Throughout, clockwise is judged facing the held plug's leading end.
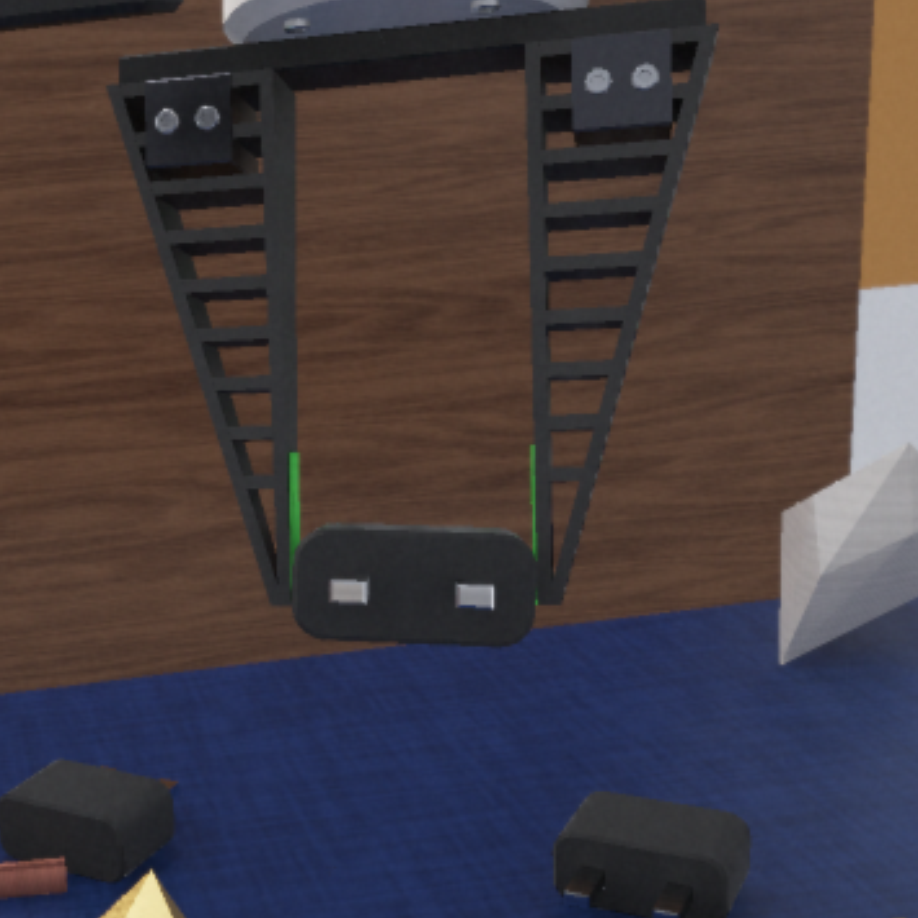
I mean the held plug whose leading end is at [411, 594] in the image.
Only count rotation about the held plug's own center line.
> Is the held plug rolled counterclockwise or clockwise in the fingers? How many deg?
Clockwise, 3°
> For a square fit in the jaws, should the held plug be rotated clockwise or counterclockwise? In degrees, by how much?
Counterclockwise, 3°
